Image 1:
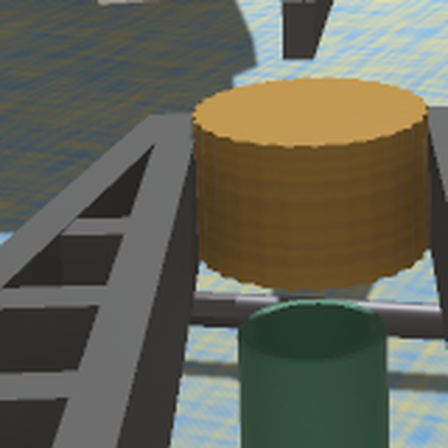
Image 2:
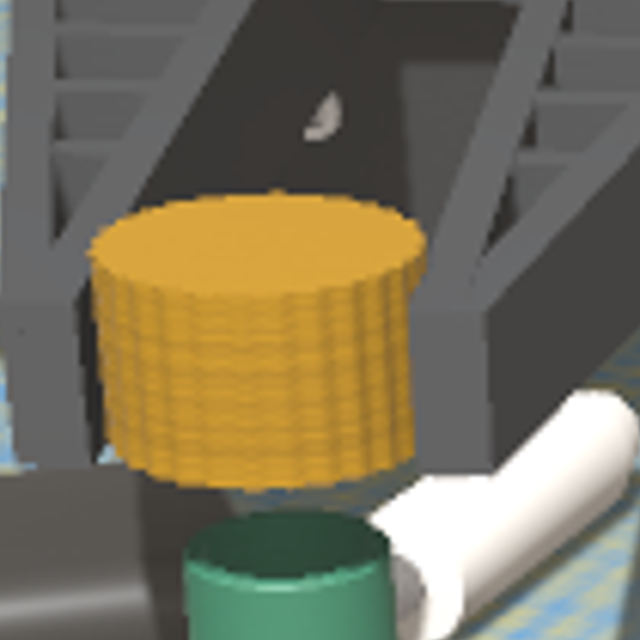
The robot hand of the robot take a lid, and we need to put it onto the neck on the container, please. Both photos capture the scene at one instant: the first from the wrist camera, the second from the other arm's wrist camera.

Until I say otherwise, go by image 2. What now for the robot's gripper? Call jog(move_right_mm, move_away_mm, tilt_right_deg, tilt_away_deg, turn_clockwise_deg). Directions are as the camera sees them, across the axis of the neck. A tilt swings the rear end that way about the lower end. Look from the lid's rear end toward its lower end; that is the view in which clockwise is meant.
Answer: jog(0.3, -0.1, 0, 0, 0)
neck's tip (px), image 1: [312, 328]
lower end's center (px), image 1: [313, 244]
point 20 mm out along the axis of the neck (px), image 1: [306, 96]
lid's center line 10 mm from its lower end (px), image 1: [311, 128]
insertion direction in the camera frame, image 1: [0.01, 0.98, 0.18]
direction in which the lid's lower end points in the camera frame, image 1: [0.01, 0.98, 0.18]
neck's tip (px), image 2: [287, 546]
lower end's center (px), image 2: [273, 430]
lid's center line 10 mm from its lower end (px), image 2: [260, 268]
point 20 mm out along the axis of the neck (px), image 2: [262, 224]
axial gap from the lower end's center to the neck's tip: 7 mm
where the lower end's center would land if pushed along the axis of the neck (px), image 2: [282, 545]
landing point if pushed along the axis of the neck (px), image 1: [315, 328]
